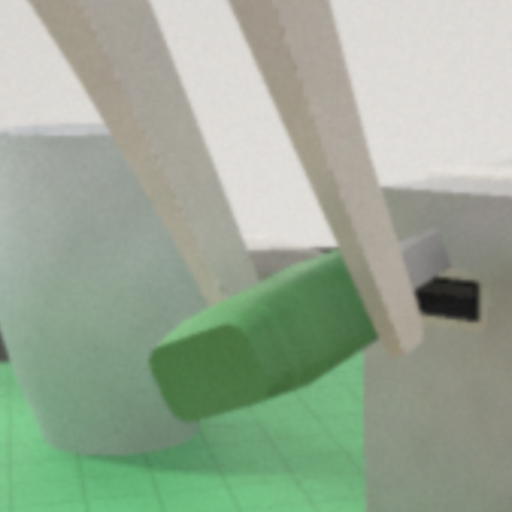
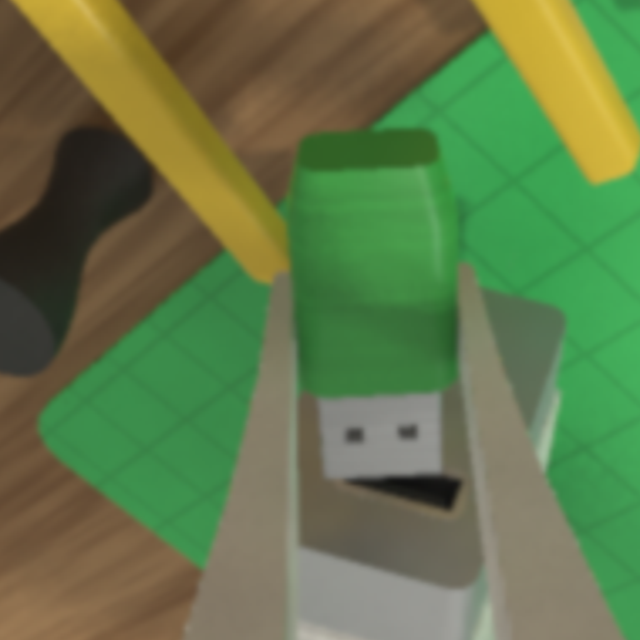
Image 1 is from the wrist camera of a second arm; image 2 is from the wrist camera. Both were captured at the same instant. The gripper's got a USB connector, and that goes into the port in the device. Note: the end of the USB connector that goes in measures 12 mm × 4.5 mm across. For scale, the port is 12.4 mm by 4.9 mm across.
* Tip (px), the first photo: (401, 262)
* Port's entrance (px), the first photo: (436, 296)
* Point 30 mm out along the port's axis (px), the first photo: (266, 343)
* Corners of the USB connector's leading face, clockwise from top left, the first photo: (352, 258), (438, 227), (453, 266), (367, 294)
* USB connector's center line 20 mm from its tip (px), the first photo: (305, 318)
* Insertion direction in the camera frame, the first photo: [0.59, -0.30, 0.75]
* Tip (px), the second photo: (382, 463)
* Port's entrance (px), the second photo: (403, 481)
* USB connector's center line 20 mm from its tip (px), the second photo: (375, 301)
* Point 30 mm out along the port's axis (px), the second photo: (420, 277)
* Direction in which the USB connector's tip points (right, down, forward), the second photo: [0.01, 0.79, 0.62]
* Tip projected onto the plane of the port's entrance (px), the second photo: (379, 514)
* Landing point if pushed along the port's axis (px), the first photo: (444, 252)
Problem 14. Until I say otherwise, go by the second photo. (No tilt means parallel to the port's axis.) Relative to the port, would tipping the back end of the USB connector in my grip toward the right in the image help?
Yes
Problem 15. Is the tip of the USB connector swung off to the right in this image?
Yes.
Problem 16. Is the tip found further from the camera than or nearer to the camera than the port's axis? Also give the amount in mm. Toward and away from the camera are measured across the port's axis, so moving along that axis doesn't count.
4.9 mm nearer
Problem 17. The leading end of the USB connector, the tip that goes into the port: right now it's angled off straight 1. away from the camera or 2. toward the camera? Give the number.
2
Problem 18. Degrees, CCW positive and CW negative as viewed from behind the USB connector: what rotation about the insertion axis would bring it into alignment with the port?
-20°
